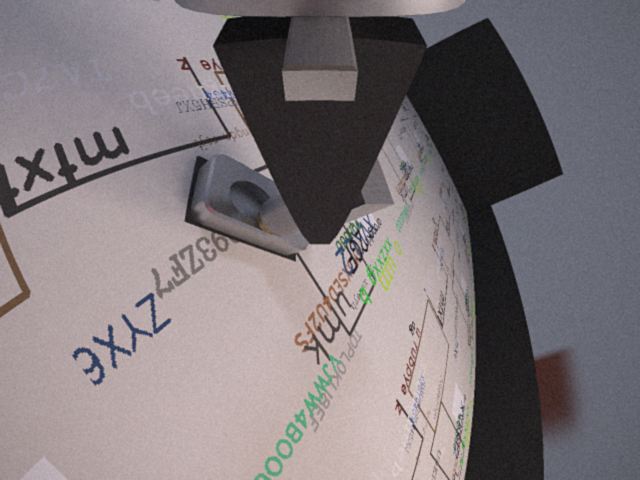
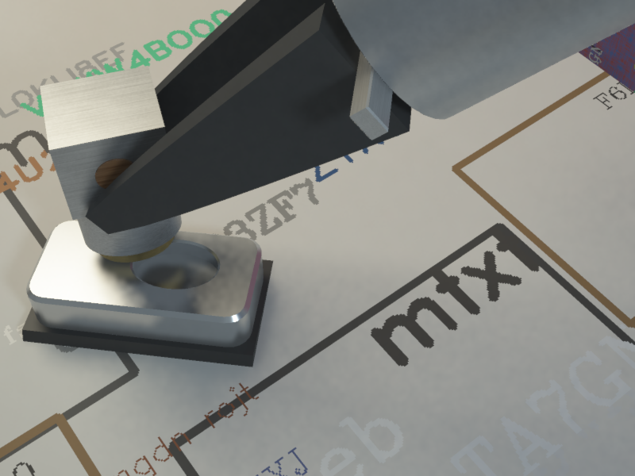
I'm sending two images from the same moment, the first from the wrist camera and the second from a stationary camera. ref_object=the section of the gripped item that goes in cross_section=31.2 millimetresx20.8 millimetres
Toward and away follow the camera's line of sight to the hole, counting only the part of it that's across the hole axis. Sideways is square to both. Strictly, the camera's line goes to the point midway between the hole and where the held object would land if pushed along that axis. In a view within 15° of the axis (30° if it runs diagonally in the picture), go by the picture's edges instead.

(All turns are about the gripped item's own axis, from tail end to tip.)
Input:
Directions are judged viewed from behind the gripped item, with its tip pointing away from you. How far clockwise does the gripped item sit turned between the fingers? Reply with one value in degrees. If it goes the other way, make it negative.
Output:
-24

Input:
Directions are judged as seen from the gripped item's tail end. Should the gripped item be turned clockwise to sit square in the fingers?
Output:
Yes

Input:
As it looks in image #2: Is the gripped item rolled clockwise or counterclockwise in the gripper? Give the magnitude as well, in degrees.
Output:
Counterclockwise, 24 deg

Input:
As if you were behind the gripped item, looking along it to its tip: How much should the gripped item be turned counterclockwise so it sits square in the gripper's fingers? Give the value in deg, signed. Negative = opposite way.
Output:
-24
